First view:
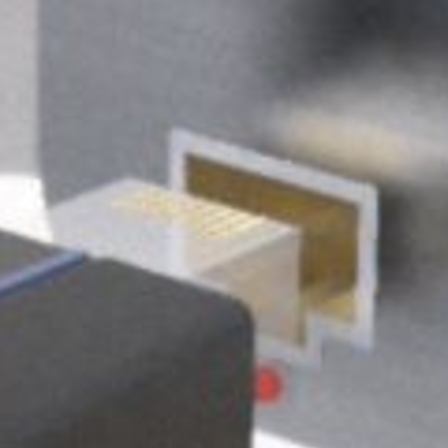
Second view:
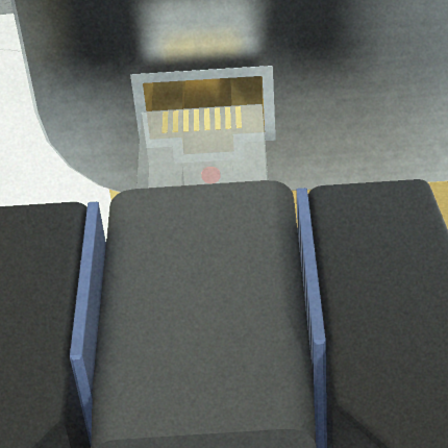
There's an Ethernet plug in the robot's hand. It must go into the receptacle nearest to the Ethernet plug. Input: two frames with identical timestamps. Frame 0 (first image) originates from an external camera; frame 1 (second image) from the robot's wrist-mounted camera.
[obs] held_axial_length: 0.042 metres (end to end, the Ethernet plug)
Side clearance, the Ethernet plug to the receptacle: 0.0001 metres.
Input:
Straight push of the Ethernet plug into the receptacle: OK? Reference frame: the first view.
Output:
Yes. It's lined up and straight, so guide it straight in.

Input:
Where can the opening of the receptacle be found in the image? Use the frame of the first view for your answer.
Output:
[270, 237]

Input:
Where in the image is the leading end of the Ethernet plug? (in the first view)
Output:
[215, 260]

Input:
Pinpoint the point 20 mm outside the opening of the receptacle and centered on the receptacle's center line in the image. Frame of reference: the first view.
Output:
[17, 344]

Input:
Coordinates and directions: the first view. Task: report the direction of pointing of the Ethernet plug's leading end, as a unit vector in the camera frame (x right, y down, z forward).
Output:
[0.63, -0.22, 0.74]

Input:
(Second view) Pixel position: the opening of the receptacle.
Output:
[204, 108]

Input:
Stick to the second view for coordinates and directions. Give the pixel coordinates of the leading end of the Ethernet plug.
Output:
[204, 134]

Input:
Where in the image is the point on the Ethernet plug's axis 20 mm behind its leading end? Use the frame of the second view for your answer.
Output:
[205, 273]

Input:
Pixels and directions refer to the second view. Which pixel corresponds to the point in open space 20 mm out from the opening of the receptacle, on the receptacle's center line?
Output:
[206, 237]

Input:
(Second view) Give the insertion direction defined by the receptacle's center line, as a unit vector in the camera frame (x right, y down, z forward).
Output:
[-0.03, -0.65, 0.76]

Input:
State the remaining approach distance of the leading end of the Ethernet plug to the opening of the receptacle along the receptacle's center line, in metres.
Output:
0.005 m

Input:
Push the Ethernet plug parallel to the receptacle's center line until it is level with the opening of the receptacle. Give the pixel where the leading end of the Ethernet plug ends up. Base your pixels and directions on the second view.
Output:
[204, 108]

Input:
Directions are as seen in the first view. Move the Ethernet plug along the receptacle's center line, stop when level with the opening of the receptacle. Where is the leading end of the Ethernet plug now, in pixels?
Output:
[269, 237]

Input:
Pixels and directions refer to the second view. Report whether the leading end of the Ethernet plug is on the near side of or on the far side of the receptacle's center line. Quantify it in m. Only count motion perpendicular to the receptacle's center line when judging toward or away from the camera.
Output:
0.000 m
